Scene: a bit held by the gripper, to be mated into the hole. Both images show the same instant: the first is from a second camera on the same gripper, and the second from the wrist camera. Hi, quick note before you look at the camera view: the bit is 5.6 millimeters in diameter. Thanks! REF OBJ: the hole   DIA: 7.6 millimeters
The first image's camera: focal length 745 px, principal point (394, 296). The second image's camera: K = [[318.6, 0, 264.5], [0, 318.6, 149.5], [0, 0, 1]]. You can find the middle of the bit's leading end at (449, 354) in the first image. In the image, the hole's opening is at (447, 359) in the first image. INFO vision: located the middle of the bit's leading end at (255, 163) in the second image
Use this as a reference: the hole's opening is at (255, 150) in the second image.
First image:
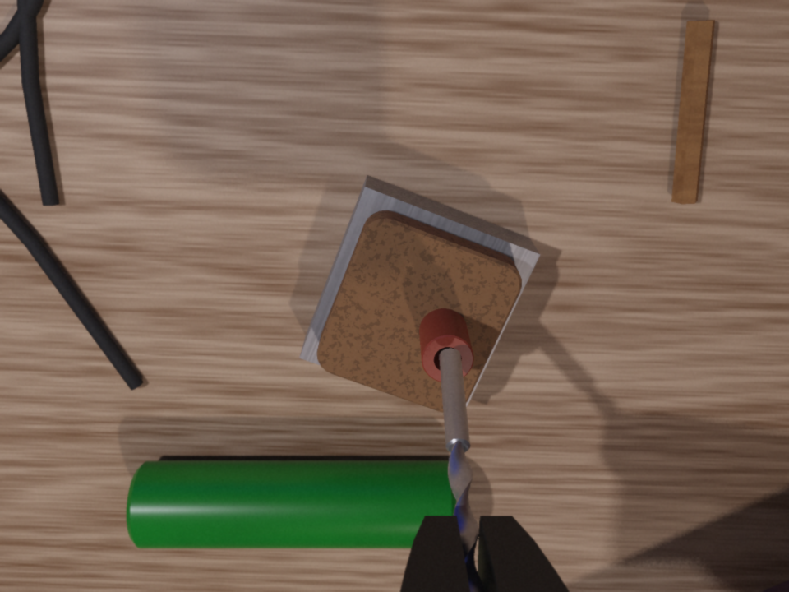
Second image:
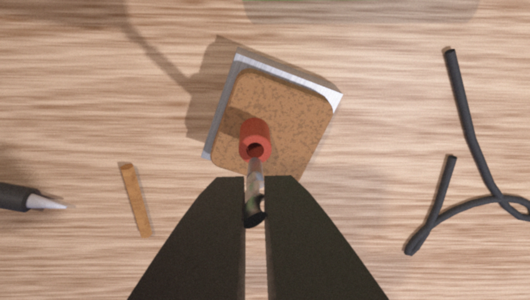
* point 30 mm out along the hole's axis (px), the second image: (256, 191)
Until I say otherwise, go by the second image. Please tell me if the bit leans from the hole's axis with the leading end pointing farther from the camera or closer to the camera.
farther
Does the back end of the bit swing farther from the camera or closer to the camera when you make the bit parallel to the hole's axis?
farther
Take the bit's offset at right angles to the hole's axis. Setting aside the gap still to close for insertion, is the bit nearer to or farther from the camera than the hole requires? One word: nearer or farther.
farther
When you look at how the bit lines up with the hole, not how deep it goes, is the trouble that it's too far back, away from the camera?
Yes
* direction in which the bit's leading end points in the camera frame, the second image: [-0.03, -0.13, 0.99]
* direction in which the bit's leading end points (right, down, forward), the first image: [-0.01, -0.65, 0.76]
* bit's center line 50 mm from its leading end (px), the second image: (255, 196)
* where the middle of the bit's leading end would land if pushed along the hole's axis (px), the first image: (448, 347)
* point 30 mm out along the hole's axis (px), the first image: (456, 415)
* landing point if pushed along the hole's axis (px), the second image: (254, 158)
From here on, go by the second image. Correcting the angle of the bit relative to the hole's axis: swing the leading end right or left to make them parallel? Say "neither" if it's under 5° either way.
neither
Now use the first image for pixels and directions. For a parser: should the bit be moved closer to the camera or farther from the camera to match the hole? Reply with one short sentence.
It should be moved farther from the camera.
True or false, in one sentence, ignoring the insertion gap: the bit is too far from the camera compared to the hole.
False, it is not too far from the camera.
